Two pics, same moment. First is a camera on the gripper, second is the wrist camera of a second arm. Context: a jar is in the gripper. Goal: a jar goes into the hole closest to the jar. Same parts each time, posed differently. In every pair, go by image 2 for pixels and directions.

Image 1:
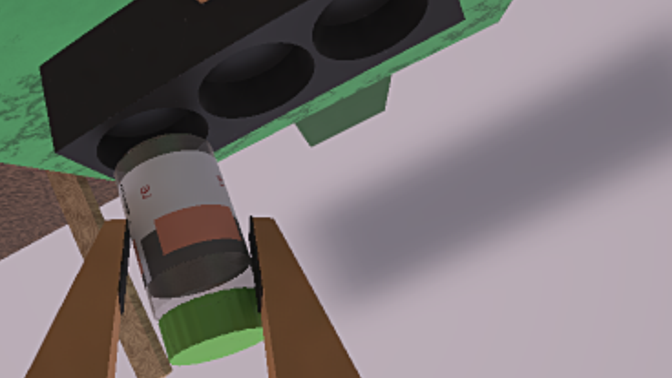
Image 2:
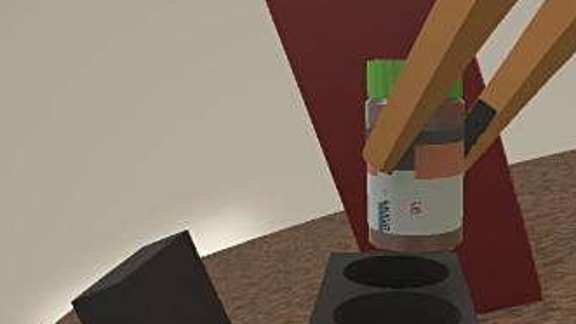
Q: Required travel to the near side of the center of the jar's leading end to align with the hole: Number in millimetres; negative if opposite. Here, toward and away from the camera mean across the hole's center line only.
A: -4.7
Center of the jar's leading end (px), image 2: (415, 243)
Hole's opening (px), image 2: (396, 270)
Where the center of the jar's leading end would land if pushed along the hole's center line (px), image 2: (414, 274)

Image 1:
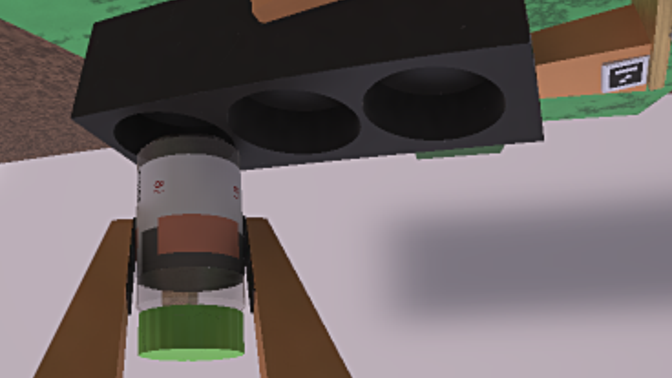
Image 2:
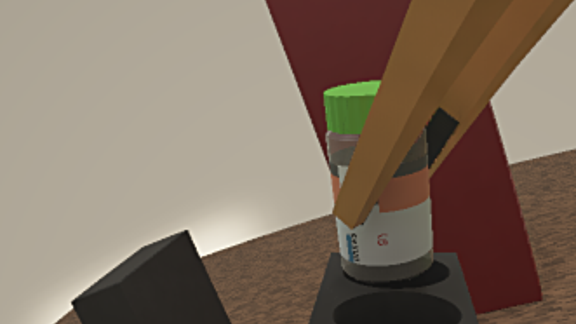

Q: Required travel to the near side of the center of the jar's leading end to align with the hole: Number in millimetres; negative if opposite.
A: -4.2
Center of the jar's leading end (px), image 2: (388, 265)
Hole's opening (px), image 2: (396, 270)
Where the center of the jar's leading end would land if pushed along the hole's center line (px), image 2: (388, 274)

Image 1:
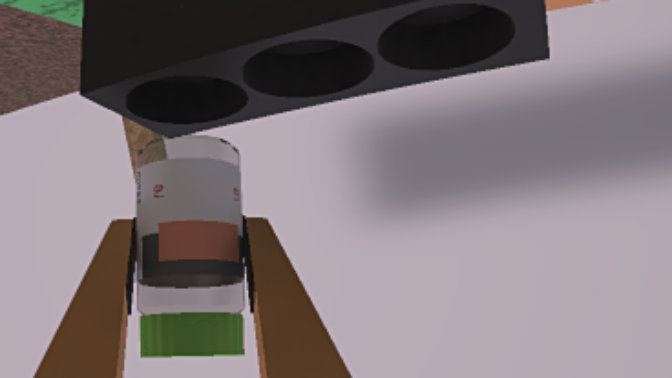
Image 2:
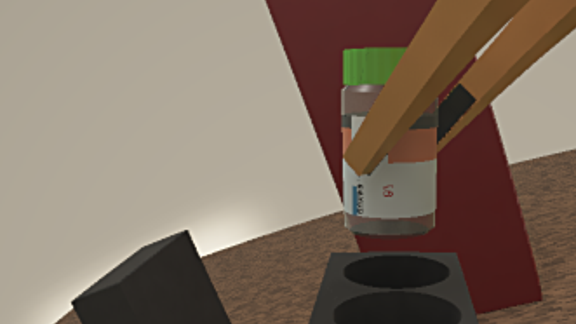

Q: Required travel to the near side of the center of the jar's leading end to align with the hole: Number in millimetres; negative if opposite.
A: +1.4
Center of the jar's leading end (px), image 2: (389, 229)
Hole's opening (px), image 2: (396, 270)
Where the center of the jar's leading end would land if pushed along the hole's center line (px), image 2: (389, 269)

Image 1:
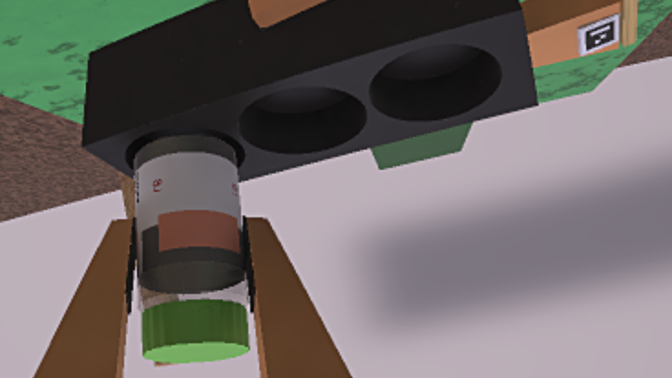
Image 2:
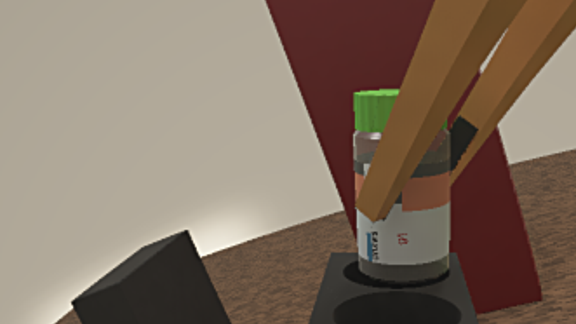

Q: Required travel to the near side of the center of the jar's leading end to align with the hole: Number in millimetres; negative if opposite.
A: -1.6
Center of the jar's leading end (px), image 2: (404, 270)
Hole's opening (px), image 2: (396, 270)
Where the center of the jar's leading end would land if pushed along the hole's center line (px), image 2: (404, 271)

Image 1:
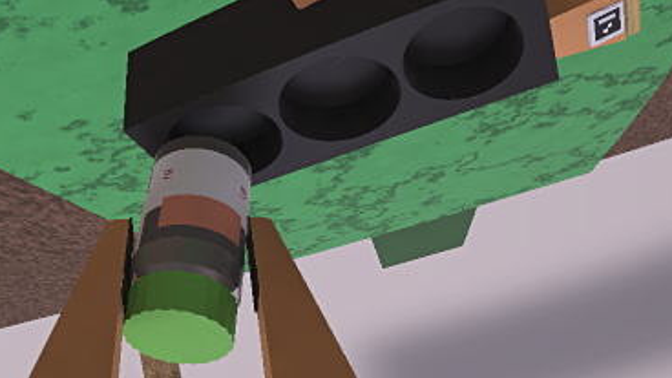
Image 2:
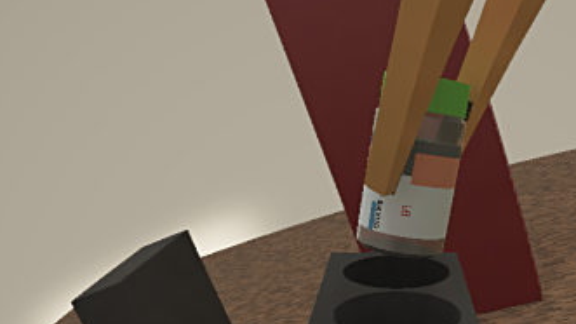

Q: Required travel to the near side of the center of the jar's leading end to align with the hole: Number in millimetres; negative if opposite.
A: +7.9
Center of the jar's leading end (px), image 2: (398, 248)
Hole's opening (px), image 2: (396, 270)
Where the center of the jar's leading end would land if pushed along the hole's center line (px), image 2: (398, 263)

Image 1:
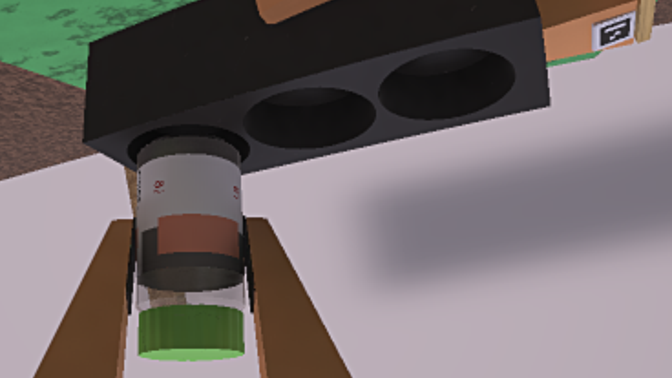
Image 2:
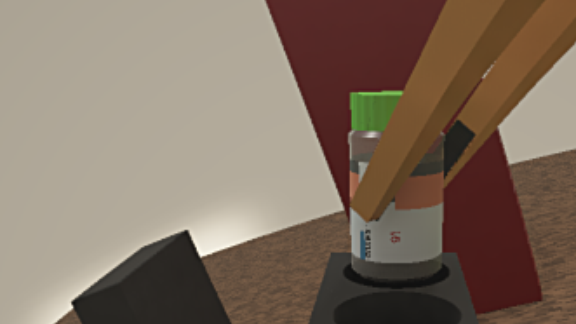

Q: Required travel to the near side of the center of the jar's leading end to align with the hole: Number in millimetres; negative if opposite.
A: 0.0
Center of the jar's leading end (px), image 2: (396, 270)
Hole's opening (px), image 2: (396, 270)
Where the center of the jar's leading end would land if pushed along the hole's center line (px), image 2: (396, 270)
